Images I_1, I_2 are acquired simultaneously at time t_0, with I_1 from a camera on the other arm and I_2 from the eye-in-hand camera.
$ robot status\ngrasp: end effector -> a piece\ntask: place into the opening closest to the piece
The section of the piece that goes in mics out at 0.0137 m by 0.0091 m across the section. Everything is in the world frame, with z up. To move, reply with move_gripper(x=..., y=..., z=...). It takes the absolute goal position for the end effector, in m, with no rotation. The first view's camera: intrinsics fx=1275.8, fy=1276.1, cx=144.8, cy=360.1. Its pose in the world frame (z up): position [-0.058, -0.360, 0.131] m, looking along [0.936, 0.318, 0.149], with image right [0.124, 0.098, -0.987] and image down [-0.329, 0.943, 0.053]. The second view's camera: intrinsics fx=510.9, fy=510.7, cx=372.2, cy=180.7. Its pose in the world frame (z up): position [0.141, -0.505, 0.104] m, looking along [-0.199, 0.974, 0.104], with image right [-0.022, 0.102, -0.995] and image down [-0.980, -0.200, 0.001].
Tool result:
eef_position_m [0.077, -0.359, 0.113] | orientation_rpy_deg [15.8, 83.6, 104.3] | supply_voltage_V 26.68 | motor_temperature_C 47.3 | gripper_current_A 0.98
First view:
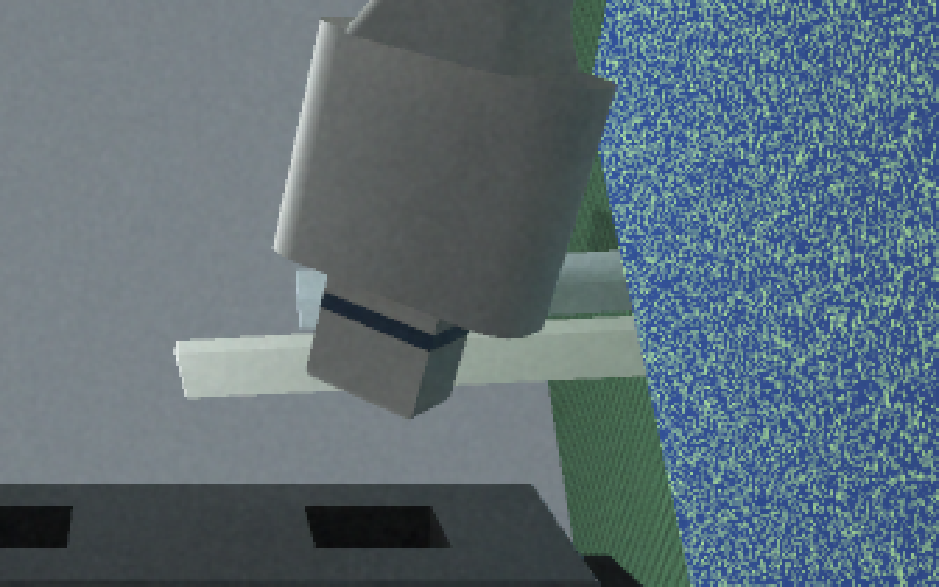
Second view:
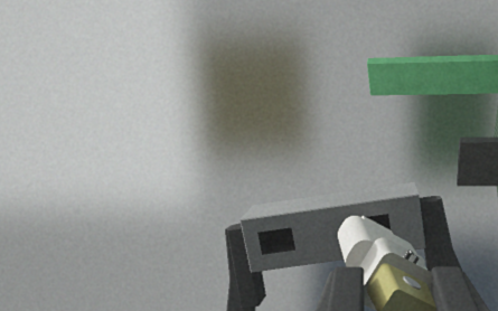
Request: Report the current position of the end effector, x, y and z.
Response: [0.077, -0.359, 0.113]
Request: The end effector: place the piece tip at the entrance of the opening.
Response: move_gripper(x=0.074, y=-0.343, z=0.114)
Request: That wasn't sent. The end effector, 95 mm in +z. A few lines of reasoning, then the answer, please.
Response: Now at [0.077, -0.359, 0.113]
Move by [0.000, 0.000, 0.095]
x: 0.077 + 0.000 = 0.077
y: -0.359 + 0.000 = -0.359
z: 0.113 + 0.095 = 0.208
=> move_gripper(x=0.077, y=-0.359, z=0.208)
